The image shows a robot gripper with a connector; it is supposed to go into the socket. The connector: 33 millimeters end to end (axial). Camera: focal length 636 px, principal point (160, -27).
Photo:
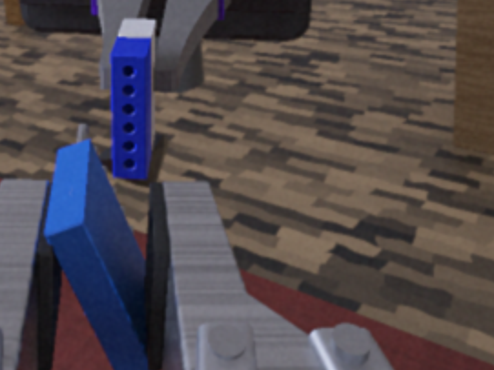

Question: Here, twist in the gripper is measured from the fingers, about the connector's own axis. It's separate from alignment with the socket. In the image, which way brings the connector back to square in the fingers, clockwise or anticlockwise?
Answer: clockwise
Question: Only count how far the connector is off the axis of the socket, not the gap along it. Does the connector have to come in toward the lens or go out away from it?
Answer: out
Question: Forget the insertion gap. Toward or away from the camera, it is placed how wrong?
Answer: Too much toward the camera
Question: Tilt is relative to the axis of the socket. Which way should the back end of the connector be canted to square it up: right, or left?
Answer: It should be canted left.
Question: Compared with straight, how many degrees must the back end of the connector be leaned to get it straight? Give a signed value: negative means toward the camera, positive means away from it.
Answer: +2°
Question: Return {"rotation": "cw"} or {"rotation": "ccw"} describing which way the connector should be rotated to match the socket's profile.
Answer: {"rotation": "cw"}
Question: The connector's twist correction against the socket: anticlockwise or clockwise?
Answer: The twist correction is clockwise.
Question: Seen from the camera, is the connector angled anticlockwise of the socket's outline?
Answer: Yes
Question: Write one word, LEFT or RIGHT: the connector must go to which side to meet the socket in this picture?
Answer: RIGHT
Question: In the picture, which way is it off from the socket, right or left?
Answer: left
